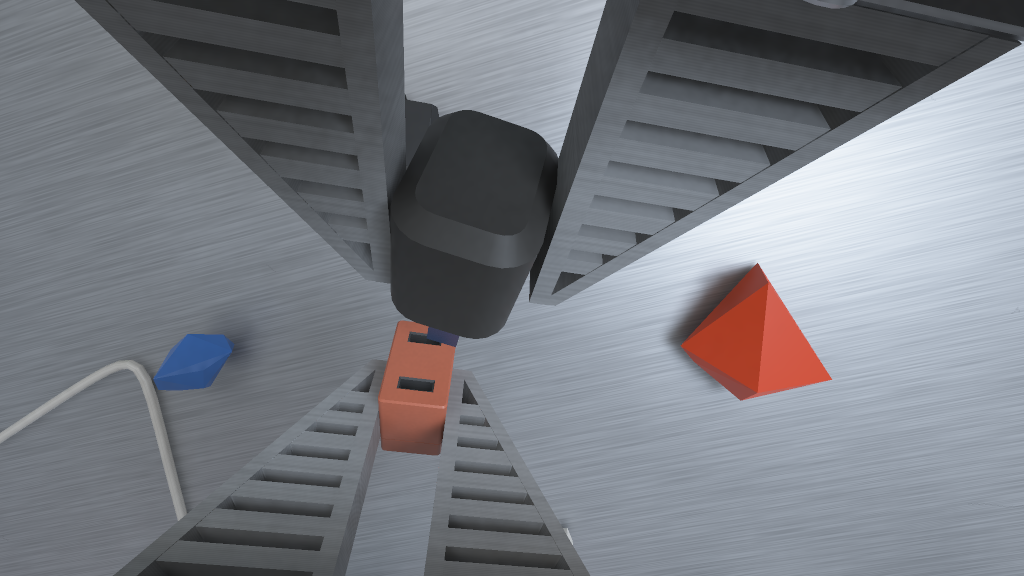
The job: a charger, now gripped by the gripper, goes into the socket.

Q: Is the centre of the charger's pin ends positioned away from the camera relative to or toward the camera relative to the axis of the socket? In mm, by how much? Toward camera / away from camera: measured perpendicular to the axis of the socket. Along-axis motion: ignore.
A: 2.9 mm away
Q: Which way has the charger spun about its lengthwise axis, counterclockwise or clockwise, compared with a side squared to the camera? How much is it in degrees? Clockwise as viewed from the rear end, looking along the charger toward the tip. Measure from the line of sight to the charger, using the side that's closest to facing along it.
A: 4.9° clockwise
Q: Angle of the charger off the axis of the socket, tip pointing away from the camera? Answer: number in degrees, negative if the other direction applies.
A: +12.6
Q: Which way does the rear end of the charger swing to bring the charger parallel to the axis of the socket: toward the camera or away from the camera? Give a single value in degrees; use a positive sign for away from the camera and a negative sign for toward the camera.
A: +12.6
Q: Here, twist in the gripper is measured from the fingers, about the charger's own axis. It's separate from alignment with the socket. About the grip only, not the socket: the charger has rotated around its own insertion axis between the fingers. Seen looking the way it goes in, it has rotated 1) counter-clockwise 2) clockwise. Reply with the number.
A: 2
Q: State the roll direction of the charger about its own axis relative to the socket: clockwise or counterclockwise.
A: clockwise
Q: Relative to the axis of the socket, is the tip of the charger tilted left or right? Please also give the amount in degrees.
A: 2.6° left
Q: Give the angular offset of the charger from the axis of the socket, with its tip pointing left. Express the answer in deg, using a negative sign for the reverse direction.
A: +2.6
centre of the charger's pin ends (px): (451, 314)
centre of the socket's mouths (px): (420, 360)
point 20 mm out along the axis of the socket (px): (424, 302)
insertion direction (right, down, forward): [-0.17, 0.69, 0.71]
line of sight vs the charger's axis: 28.2°
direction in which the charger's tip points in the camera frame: [-0.22, 0.51, 0.83]
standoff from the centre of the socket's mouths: 13.5 mm
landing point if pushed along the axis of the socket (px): (446, 351)
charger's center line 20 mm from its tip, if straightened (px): (459, 244)
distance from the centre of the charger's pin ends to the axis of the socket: 6.4 mm
